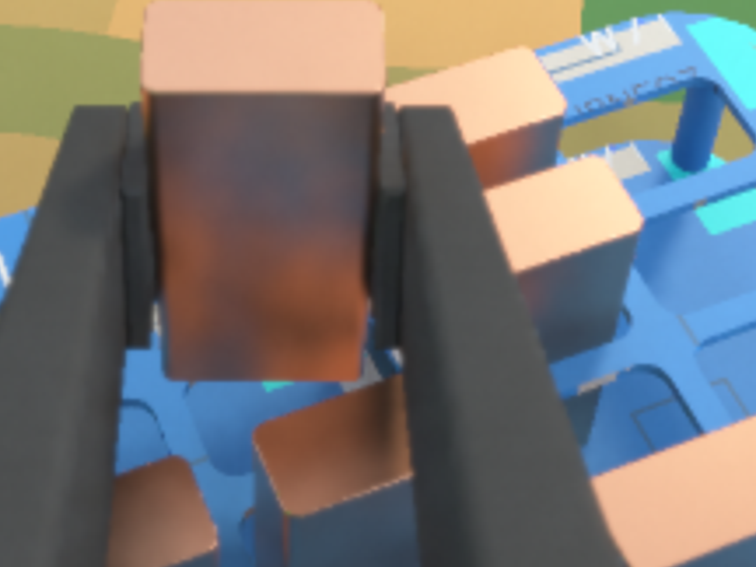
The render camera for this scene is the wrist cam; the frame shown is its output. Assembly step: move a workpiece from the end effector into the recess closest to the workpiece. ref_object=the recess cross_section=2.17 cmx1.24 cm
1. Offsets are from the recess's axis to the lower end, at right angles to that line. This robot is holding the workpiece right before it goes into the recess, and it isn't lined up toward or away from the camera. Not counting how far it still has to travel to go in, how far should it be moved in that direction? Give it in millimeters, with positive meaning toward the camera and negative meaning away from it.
-1.7 mm
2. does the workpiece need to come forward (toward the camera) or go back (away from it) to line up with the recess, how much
back, 1.7 mm
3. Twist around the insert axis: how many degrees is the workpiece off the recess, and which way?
21.6°, clockwise
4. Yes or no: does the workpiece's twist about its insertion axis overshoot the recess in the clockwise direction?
Yes
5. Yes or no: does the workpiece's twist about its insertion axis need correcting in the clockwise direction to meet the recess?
No
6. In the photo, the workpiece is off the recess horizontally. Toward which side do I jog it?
The right side
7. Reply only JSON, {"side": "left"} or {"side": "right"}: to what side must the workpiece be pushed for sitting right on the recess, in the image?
{"side": "right"}
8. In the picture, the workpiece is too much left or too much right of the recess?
Too much left
